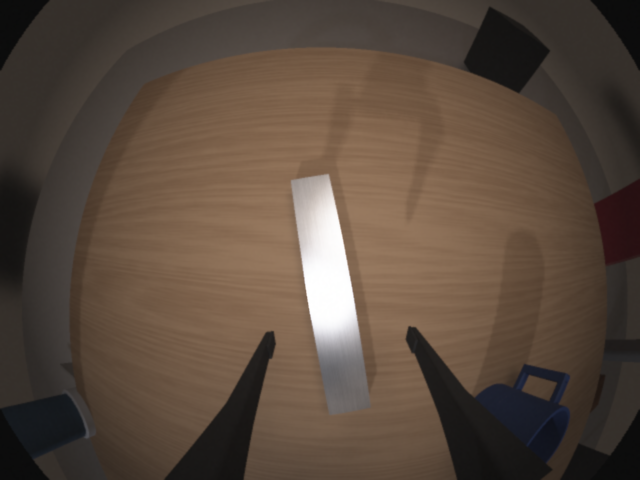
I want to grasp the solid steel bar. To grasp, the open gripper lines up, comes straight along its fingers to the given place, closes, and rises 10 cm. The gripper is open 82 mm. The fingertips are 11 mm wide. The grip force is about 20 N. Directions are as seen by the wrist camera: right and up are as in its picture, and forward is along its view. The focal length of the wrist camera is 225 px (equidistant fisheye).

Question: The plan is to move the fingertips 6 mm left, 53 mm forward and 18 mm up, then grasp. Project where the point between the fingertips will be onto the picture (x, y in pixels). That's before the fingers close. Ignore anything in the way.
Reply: [329, 290]

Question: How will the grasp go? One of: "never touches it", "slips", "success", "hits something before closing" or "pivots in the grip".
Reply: success

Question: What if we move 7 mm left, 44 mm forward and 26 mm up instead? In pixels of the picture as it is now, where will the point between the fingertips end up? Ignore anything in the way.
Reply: [328, 282]

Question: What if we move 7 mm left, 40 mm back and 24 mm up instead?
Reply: [335, 326]

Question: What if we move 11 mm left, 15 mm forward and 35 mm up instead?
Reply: [324, 277]

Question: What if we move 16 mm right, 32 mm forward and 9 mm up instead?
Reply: [360, 307]

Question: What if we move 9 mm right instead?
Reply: [356, 337]

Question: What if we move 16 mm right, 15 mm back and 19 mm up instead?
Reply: [376, 315]

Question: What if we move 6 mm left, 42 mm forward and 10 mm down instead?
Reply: [329, 327]

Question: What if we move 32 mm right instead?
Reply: [393, 334]
